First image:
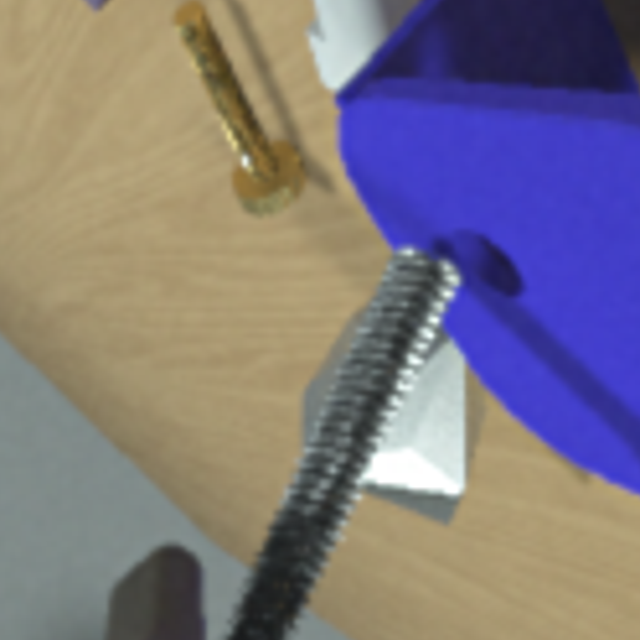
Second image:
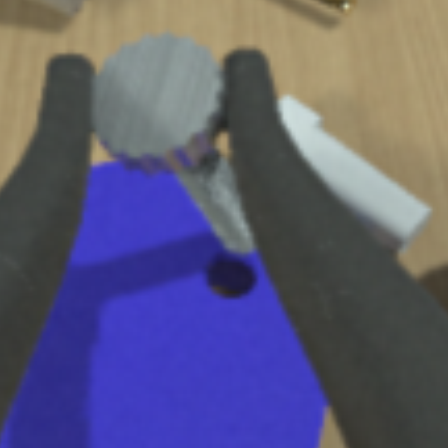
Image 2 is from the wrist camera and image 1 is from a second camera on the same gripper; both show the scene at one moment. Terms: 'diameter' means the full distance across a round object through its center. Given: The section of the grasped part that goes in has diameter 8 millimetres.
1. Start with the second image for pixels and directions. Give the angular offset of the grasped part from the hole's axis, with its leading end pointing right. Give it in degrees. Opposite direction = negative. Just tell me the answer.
15
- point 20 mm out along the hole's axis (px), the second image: (235, 212)
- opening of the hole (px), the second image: (231, 274)
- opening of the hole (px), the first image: (488, 263)
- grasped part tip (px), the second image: (244, 234)
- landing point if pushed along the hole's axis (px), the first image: (442, 248)
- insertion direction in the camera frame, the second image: [-0.01, 0.67, 0.74]
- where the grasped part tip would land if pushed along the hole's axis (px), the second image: (244, 241)
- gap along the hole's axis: 2.4 mm
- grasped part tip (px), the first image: (426, 265)
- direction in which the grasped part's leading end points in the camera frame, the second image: [0.27, 0.52, 0.81]
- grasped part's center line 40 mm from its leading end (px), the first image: (270, 607)
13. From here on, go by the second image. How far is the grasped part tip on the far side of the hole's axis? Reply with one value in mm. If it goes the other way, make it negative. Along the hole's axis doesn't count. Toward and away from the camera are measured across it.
6.8
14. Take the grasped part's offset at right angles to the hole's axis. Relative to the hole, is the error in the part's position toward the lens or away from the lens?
Away from the lens
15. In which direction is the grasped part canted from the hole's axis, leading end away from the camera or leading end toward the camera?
away
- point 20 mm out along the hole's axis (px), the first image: (351, 408)
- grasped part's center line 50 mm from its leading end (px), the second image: (157, 101)
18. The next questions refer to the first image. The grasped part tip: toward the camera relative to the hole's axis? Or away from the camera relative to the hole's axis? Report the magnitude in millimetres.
away, 5.4 mm
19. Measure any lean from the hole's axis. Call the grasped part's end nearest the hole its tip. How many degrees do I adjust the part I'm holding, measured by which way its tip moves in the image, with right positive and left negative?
18°
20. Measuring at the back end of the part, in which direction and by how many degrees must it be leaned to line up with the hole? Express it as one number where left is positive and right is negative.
+18°
